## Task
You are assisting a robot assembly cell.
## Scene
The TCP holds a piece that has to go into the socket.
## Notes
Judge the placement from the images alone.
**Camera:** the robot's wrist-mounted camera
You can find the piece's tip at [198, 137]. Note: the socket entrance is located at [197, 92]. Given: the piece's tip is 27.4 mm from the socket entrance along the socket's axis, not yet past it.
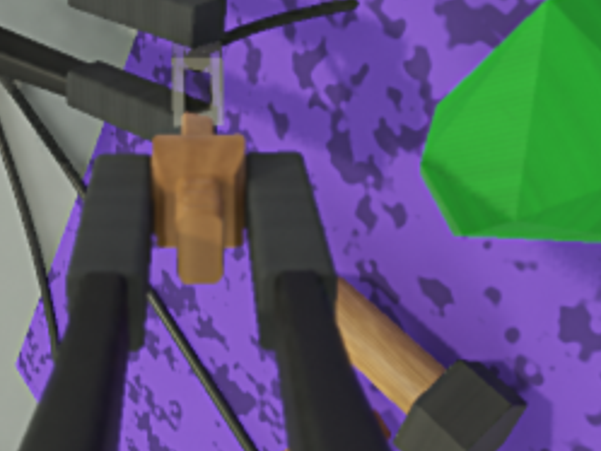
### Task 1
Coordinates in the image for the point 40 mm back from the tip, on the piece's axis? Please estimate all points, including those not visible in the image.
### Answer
[199, 231]
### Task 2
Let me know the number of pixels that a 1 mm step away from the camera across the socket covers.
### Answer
4.1
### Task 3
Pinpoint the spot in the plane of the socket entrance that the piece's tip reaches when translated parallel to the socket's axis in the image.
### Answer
[197, 92]
